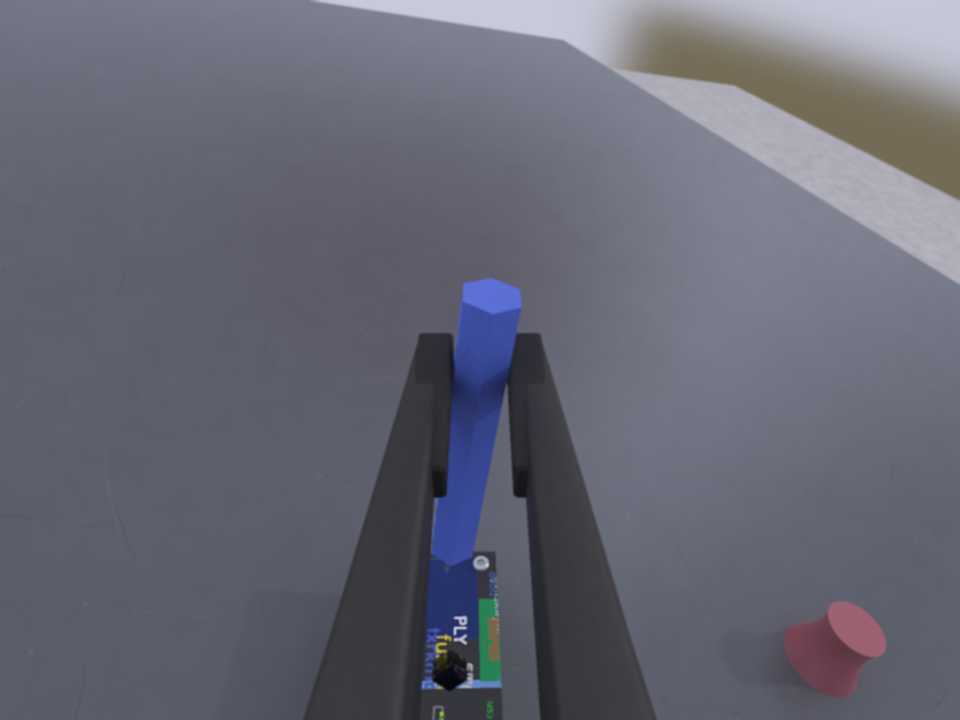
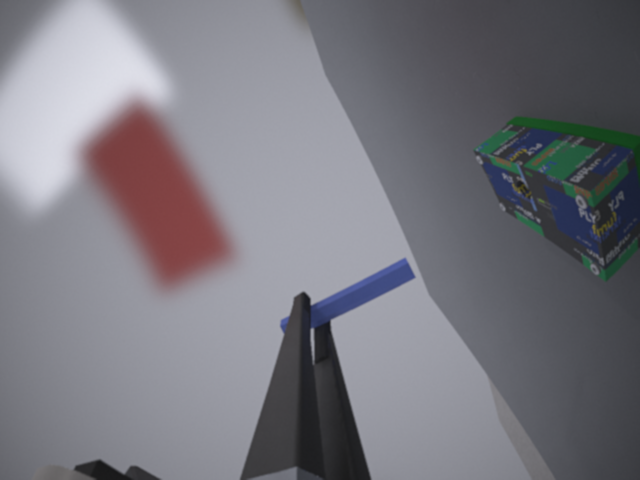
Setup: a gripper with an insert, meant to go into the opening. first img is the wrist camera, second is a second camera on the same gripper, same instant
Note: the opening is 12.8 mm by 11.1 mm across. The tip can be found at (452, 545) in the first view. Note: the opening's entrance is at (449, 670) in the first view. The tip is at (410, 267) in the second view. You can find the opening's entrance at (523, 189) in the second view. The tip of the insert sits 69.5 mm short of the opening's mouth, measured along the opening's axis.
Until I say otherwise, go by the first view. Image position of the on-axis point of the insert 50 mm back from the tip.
(477, 389)
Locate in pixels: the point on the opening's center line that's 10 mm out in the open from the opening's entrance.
(448, 655)
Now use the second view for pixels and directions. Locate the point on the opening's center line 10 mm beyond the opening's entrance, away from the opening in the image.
(509, 200)
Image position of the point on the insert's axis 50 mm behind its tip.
(320, 313)
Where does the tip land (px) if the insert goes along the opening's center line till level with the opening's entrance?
(523, 185)
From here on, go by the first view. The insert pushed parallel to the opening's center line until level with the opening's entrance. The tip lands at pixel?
(458, 674)
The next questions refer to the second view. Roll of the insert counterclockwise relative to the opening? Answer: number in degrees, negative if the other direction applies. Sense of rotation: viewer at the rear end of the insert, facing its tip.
-1
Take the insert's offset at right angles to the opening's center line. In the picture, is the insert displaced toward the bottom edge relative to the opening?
No
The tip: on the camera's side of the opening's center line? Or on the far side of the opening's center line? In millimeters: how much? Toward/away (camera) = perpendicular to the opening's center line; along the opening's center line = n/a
Camera's side, 2.6 mm
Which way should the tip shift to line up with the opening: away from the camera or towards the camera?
Away
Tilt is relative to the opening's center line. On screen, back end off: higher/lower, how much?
Higher, 6°
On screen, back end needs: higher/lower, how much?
Lower, 6°
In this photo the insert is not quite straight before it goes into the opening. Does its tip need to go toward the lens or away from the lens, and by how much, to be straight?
Toward the lens, 3°
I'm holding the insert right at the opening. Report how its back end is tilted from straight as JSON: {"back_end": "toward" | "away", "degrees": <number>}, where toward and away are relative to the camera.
{"back_end": "toward", "degrees": 3}
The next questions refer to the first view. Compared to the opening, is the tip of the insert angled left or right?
Left.
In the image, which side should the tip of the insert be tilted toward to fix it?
Right
